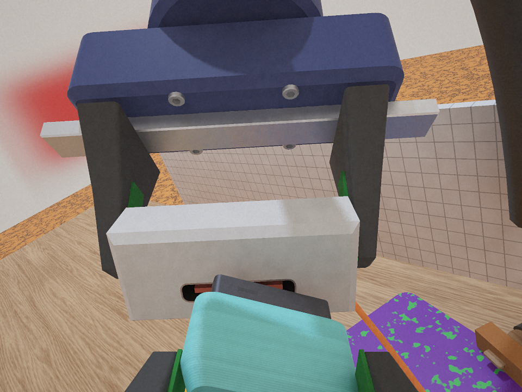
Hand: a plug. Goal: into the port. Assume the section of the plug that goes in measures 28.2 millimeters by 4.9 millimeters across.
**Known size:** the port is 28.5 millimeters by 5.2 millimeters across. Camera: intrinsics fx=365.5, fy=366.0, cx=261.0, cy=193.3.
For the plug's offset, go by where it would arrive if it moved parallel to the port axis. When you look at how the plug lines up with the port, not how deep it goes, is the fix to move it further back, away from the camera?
Yes

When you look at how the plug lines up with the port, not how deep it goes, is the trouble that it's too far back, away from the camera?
No

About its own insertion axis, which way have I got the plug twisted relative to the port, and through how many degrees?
Clockwise, through 21 degrees.

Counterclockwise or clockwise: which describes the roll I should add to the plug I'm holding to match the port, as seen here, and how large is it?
Counterclockwise, 21°.

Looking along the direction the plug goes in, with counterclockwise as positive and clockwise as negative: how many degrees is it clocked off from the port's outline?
-21°

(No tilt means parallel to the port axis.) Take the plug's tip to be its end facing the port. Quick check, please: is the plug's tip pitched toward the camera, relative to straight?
Yes

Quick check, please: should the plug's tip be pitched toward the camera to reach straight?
No

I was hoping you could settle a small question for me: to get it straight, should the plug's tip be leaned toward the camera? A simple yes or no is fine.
No

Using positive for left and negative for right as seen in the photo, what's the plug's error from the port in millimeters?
-8.1 mm

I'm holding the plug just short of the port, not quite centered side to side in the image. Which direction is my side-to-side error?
Rightward.

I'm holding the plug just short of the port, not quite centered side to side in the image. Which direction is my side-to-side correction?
Leftward.
